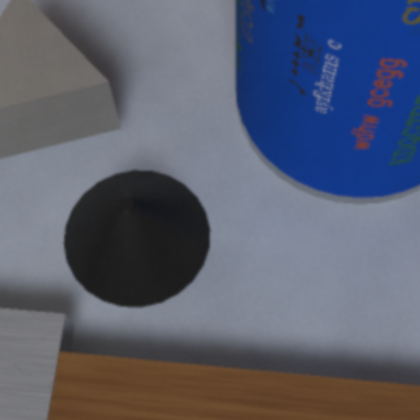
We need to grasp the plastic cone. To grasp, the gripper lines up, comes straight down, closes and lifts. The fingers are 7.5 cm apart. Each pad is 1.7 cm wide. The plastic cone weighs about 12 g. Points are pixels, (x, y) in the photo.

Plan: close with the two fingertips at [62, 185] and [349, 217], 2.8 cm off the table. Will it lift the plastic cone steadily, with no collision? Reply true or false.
false
